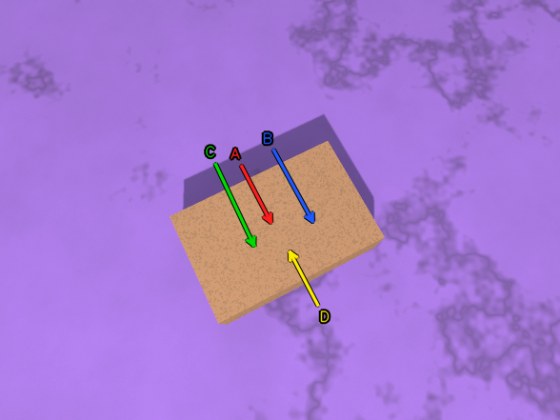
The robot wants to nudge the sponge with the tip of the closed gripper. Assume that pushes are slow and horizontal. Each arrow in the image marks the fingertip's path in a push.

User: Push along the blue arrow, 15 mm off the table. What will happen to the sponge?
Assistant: It slides, and turns clockwise by about 30° (seen from above).

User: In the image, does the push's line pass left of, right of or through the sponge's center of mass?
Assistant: Right of it

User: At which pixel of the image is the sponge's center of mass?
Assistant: (277, 232)

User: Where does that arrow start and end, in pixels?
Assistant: From (273, 150) to (312, 221)
